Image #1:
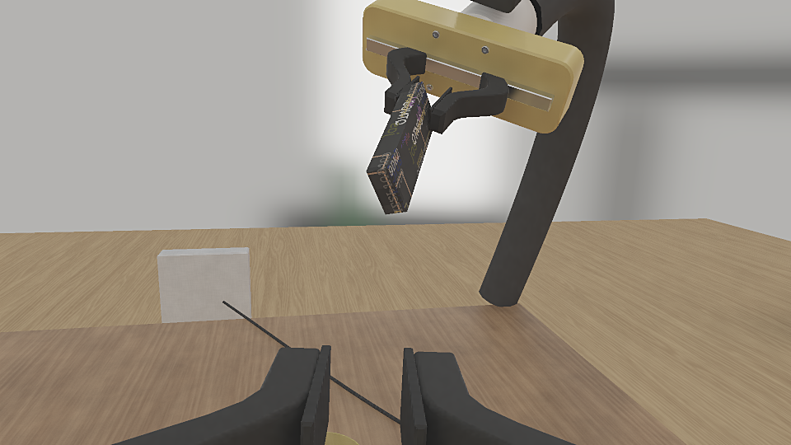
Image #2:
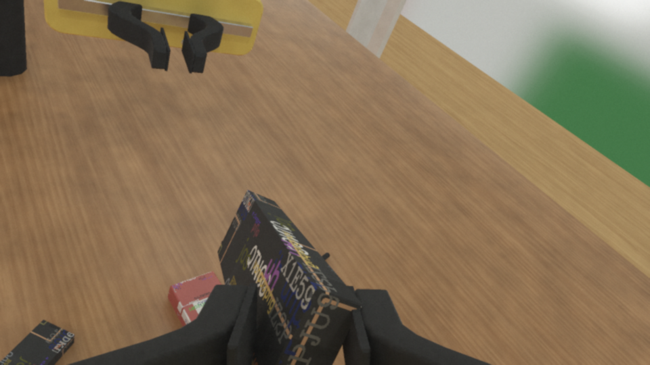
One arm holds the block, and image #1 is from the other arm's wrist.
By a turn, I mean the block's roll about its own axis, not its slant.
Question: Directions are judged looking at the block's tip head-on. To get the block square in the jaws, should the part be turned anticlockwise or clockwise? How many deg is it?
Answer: clockwise, 25°

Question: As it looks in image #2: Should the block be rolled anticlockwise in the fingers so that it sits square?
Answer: yes

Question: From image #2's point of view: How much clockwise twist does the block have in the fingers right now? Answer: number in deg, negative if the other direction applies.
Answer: 25

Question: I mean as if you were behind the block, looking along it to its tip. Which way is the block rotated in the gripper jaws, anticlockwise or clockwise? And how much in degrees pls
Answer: clockwise, 25°
